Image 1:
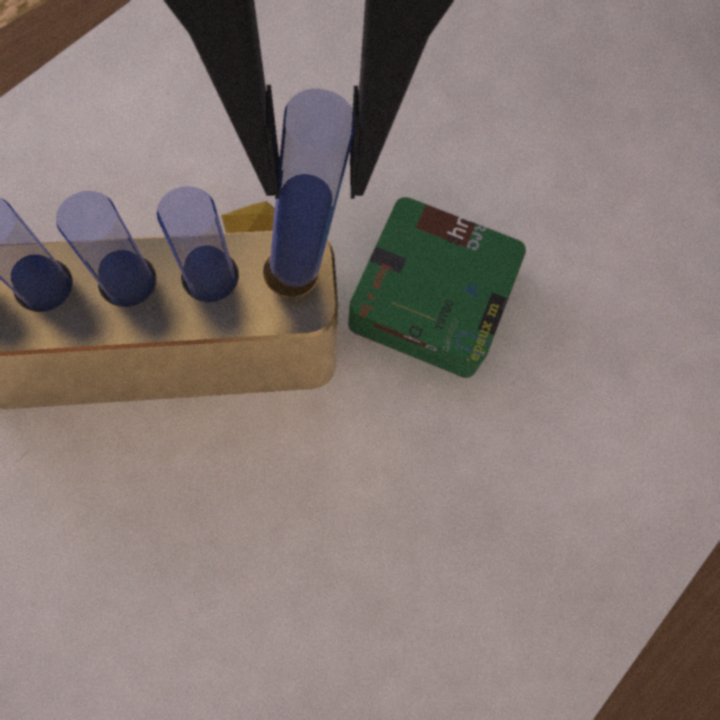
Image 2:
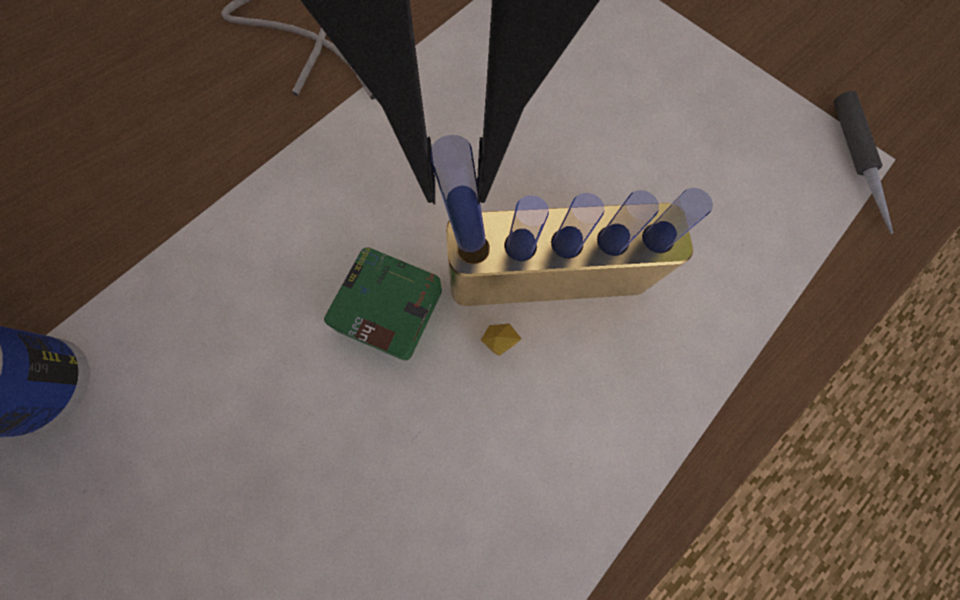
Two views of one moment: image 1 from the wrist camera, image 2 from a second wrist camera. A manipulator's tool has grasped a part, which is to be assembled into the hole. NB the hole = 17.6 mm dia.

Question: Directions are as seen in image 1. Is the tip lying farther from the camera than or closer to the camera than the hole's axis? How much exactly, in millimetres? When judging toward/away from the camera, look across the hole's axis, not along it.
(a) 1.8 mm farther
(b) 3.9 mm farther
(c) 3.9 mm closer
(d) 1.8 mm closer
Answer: d

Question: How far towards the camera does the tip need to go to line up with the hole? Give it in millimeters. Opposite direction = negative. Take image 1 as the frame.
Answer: -1.8

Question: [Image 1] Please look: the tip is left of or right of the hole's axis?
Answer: right

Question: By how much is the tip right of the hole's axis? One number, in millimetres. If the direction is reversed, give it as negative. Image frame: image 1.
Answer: 1.2

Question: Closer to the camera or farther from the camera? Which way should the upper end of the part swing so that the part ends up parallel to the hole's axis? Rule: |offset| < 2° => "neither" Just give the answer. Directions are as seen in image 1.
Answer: neither

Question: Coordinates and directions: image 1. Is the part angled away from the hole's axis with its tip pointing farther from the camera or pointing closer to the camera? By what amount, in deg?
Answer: farther, 1°
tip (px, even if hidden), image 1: (294, 264)
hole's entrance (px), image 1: (291, 271)
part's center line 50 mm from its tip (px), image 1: (309, 180)
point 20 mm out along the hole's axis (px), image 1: (288, 243)
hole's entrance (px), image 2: (473, 248)
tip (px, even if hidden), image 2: (471, 239)
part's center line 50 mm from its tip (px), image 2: (459, 189)
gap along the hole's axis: 8.7 mm
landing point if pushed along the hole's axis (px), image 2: (470, 245)
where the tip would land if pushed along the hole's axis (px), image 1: (296, 276)
